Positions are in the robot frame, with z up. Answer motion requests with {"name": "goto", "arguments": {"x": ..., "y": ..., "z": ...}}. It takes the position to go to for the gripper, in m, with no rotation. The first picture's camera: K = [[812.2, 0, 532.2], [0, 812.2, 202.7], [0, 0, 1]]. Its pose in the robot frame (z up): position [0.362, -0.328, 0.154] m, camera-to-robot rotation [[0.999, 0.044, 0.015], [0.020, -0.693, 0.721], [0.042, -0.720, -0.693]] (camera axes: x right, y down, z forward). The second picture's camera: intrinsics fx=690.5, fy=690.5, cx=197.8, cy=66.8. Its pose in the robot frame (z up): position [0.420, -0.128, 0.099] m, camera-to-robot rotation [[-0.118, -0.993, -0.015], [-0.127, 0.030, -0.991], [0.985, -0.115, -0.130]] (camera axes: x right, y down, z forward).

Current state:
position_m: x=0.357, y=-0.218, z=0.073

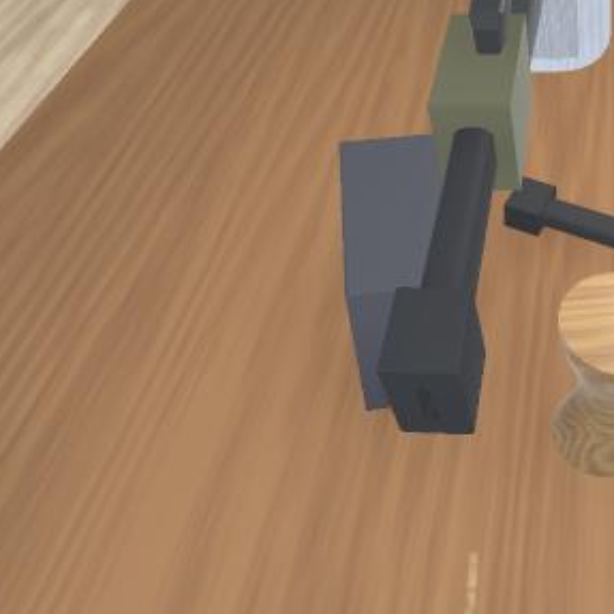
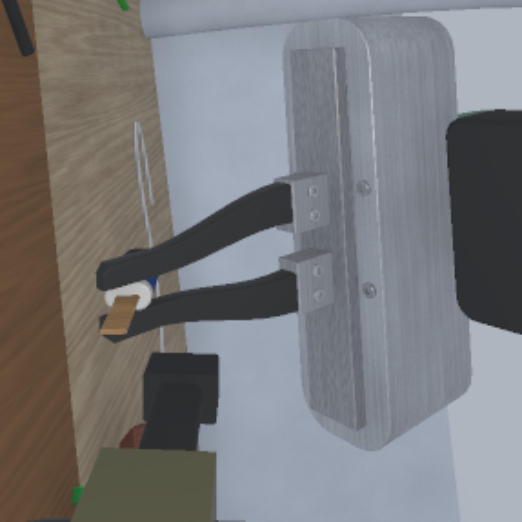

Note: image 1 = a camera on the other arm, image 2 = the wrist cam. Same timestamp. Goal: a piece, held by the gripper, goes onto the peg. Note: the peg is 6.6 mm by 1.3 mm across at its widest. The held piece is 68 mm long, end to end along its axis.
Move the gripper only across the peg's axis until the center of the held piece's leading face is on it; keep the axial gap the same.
{"name": "goto", "arguments": {"x": 0.363, "y": -0.217, "z": 0.056}}
